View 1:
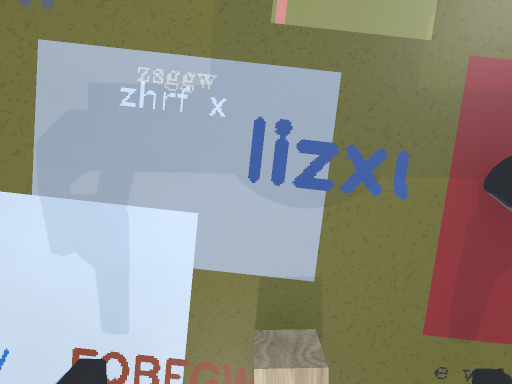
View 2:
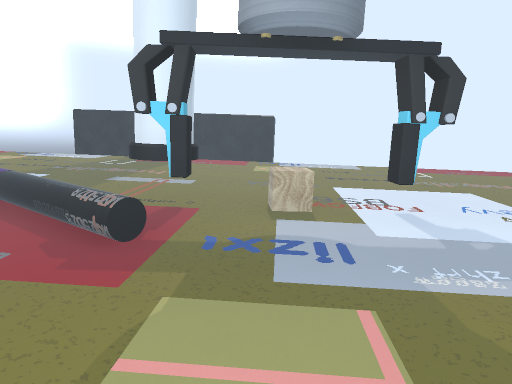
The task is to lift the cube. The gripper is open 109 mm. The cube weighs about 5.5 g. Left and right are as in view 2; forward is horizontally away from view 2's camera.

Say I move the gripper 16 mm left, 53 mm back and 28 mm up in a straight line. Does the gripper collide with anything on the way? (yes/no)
no
